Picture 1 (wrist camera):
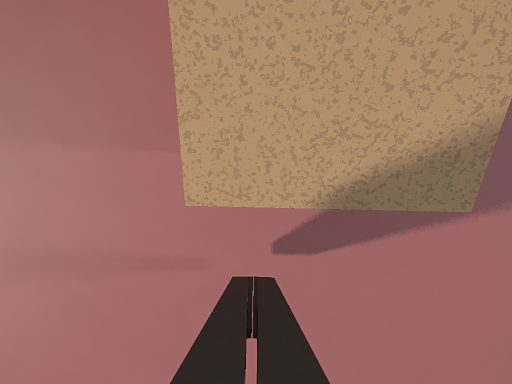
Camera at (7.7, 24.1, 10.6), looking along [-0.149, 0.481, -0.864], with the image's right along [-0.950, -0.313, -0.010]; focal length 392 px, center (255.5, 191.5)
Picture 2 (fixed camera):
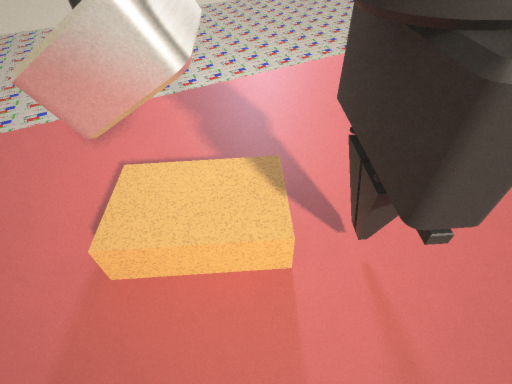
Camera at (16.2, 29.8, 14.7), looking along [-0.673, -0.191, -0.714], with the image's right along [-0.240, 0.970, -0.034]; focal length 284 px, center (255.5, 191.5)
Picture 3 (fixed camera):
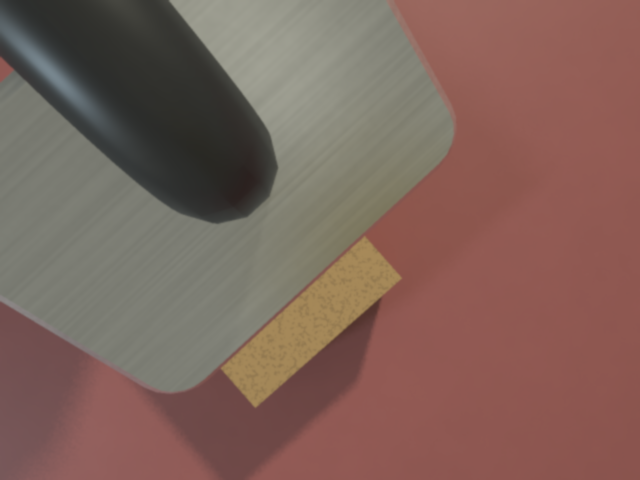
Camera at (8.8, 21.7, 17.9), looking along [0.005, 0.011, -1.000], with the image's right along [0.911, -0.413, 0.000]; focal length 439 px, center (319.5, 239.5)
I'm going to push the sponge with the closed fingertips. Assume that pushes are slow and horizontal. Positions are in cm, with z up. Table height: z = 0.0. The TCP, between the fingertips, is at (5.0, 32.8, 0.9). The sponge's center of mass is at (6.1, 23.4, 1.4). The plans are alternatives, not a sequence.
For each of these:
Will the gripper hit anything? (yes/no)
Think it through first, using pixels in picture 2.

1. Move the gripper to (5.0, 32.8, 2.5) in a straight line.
Path of the gripper's tip: (358, 231) to (365, 213)
Height above the table: 0.9 cm to 2.5 cm
Nothing is in the way.
Answer: no

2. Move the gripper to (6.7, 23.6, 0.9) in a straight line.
Path of the gripper's tip: (358, 231) to (202, 225)
Height above the table: 0.9 cm to 0.9 cm
After 3.7 cm, a finger hits the sponge at (291, 224).
Answer: yes

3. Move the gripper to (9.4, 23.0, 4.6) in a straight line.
Path of the gripper's tip: (358, 231) to (156, 220)
Height above the table: 0.9 cm to 4.6 cm
After 4.2 cm, a finger hits the sponge at (293, 233).
Answer: yes

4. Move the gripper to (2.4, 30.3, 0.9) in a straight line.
Path of the gripper's tip: (358, 231) to (319, 193)
Height above the table: 0.9 cm to 0.9 cm
Nothing is in the way.
Answer: no

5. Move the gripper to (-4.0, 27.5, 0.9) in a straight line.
Path of the gripper's tip: (358, 231) to (292, 134)
Height above the table: 0.9 cm to 0.9 cm
Nothing is in the way.
Answer: no
